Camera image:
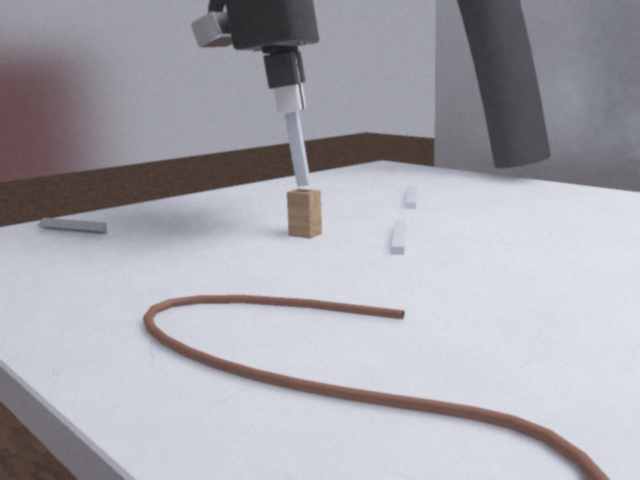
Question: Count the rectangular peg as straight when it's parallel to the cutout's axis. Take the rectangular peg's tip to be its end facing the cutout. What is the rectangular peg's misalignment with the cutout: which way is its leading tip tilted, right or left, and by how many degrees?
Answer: Right, 7 degrees
